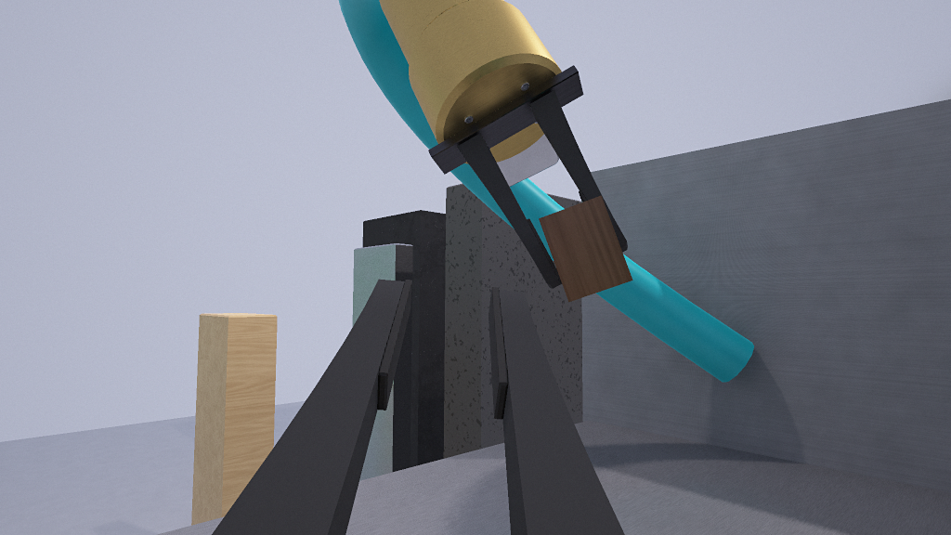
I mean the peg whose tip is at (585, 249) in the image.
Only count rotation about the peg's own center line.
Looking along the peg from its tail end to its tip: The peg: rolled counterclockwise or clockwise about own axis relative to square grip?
Counterclockwise

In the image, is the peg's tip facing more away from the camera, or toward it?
Toward
